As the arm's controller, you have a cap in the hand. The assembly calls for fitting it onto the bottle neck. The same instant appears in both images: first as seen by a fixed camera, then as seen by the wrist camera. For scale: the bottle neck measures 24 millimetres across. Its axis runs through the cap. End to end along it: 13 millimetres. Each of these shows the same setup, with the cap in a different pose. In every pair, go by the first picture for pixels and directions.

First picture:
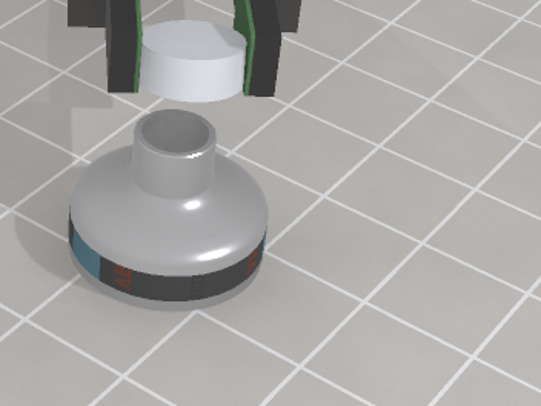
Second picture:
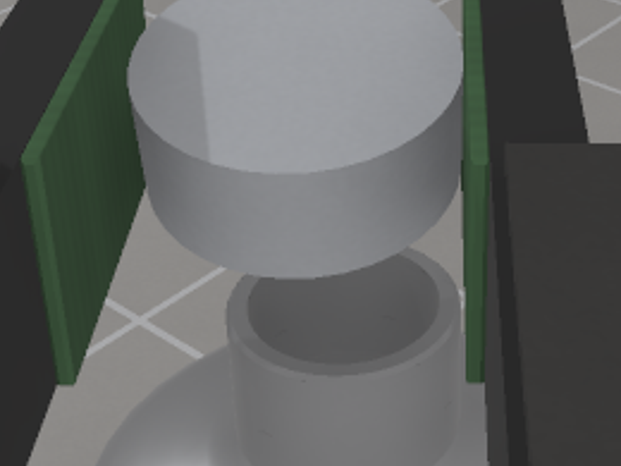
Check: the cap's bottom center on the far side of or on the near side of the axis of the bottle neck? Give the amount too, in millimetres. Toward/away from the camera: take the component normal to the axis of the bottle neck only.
far side, 1.3 mm
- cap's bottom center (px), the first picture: x=190, y=81
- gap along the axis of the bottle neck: 17.1 mm

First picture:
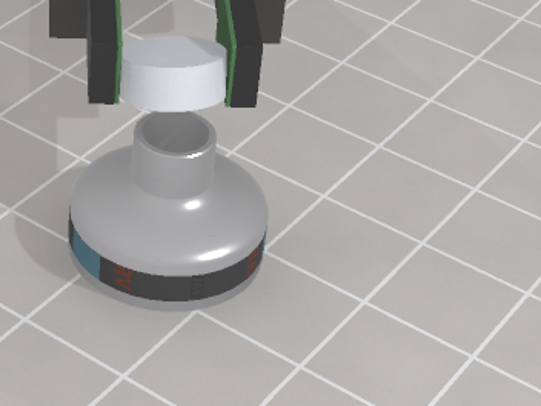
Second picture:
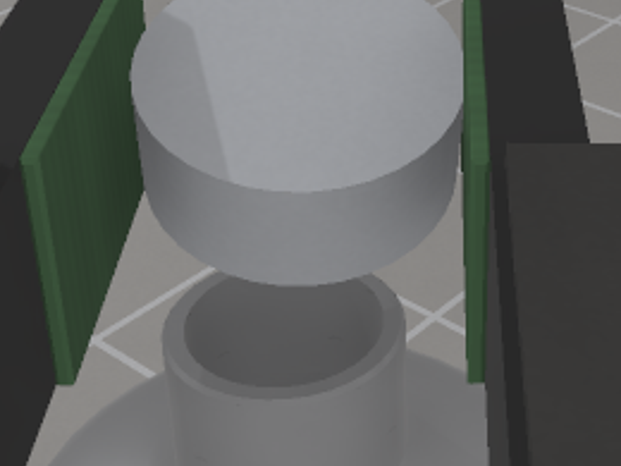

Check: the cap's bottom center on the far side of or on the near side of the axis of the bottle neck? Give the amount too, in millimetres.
near side, 4.3 mm
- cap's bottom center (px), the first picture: x=173, y=95
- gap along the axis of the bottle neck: 15.8 mm

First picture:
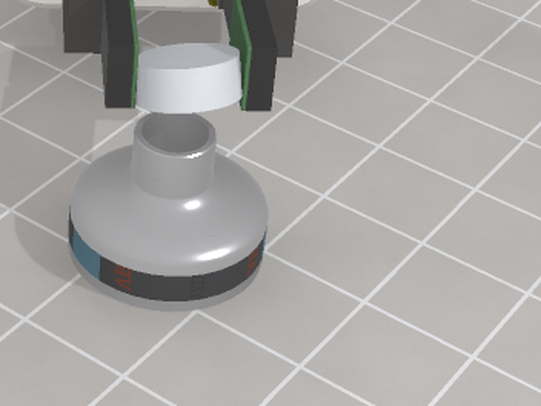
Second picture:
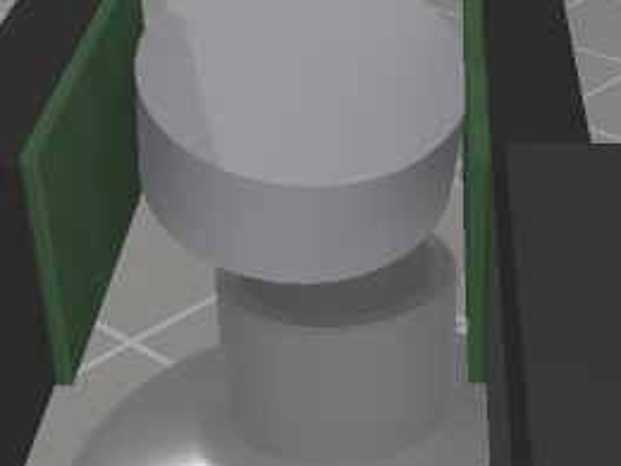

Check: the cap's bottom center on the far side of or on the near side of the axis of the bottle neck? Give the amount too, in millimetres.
far side, 0.9 mm
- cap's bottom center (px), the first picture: x=189, y=99
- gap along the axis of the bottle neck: 11.3 mm

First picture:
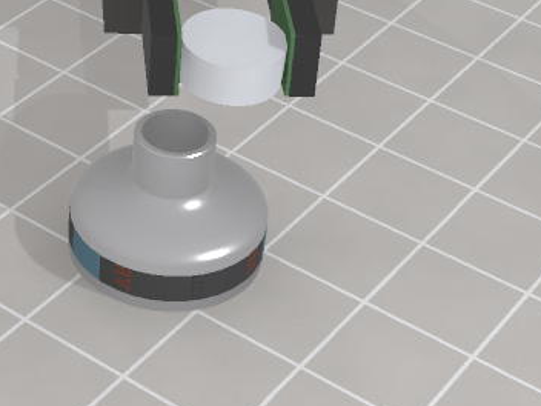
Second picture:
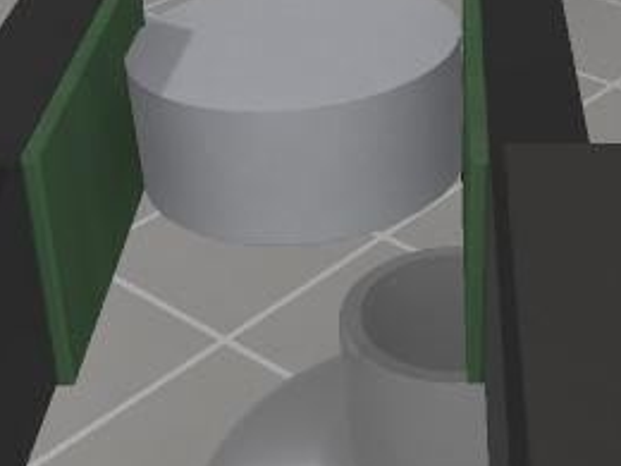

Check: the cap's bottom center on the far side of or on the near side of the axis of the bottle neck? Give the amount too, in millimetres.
far side, 4.0 mm
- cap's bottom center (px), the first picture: x=228, y=75
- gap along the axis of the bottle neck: 18.7 mm

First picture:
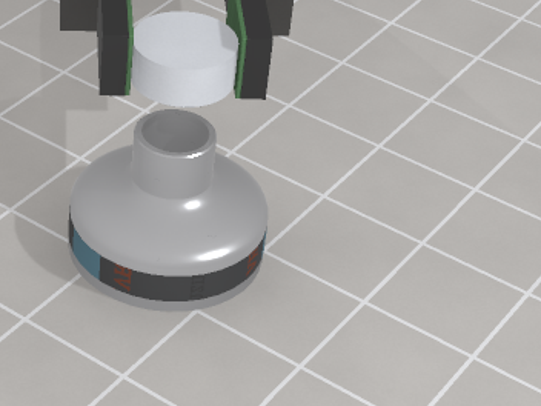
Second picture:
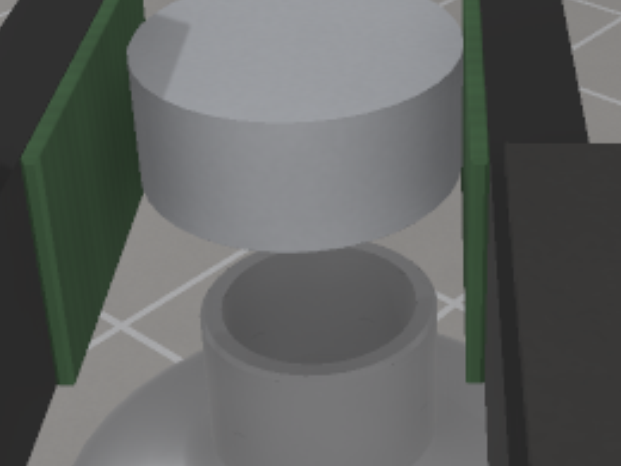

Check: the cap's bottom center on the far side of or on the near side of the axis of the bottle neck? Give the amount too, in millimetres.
far side, 2.1 mm
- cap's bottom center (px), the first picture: x=181, y=77
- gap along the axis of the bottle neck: 17.6 mm

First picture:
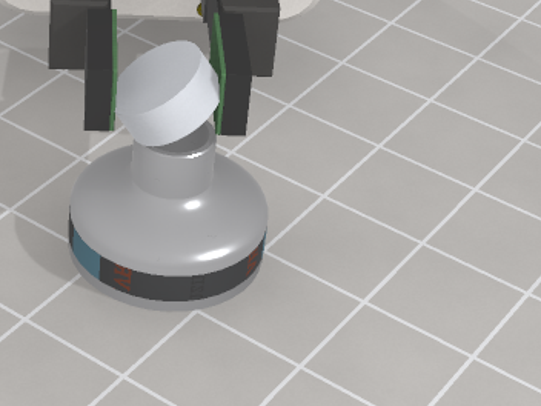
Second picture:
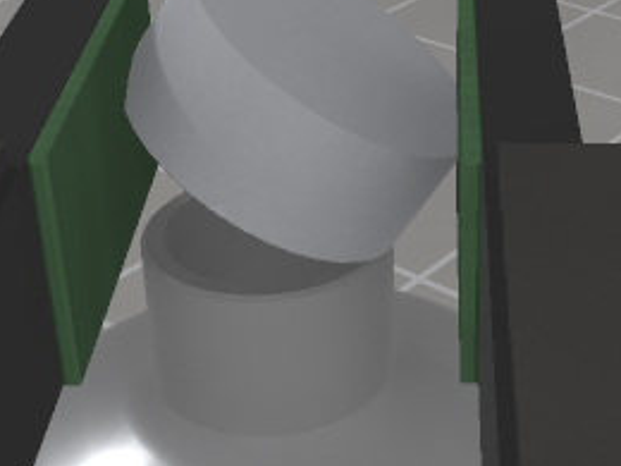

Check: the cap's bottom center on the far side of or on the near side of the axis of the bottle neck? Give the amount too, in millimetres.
near side, 0.2 mm
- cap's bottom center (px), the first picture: x=177, y=109
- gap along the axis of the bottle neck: 8.3 mm
